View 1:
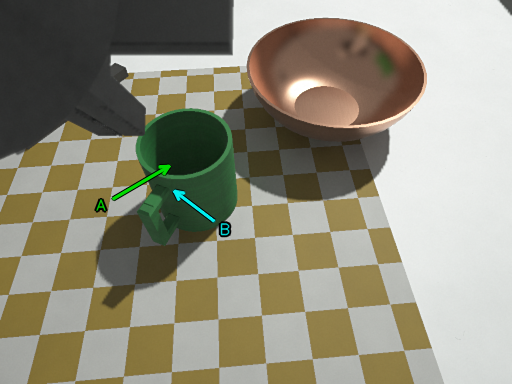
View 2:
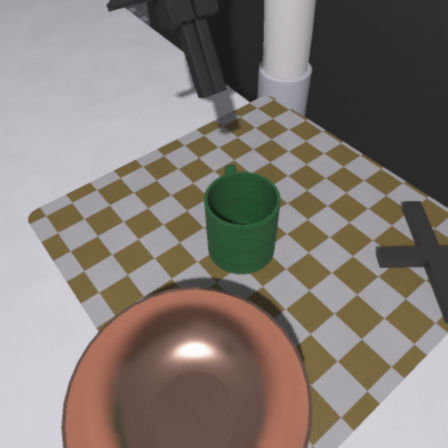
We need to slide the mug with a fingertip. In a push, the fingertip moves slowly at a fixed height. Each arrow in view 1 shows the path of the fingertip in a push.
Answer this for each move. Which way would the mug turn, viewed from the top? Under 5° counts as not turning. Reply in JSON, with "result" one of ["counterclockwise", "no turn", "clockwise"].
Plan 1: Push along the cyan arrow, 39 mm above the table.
{"result": "clockwise"}
